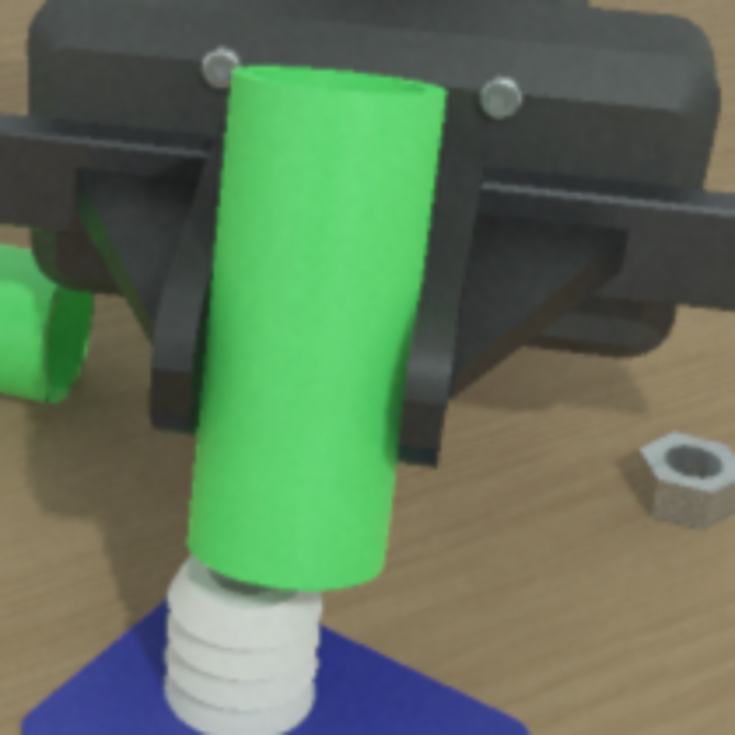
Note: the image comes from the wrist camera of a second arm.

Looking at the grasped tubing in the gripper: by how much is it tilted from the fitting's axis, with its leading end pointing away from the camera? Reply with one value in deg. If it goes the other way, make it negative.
-16

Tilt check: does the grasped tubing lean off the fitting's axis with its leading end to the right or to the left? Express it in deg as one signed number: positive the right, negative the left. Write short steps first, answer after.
Leading end at (285, 553)
50 mm back along its center line: (336, 101)
If it were straight, that would be at (319, 137)
The difference has a component of 16.3 px to the right
At about 10.1 px/mm, that's 16.3 / 10.1 = 1.6 mm
Its tail end leans asin(1.6 / 50) = 2° that way, so its leading end points to the left
=> -2

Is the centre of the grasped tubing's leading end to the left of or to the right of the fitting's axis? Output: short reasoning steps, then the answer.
Leading end at (285, 553), fitting at (247, 570)
Gap along the axis ≈ 4.1 mm
Pushed straight on, it lands at (282, 581)
Its miss has a component of 36.5 px to the right
Scale that way ≈ 8.85 px/mm
Offset = 36.5 / 8.85 = 4.1 mm
=> right

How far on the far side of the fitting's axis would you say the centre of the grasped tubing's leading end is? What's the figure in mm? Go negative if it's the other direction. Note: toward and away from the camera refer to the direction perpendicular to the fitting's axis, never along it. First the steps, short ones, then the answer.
Leading end at (285, 553), fitting at (247, 570)
Gap along the axis ≈ 4.1 mm
Pushed straight on, it lands at (282, 581)
Its miss has a component of 8.8 px nearer to the camera
Scale that way ≈ 5.49 px/mm
Offset = 8.8 / 5.49 = 1.6 mm
=> -1.6
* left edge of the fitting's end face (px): (186, 565)
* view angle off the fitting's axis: 52 degrees
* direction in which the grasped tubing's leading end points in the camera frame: [-0.09, 0.95, 0.29]
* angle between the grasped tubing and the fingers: 74 degrees
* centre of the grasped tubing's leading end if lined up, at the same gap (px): (249, 541)
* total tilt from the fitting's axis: 16 degrees
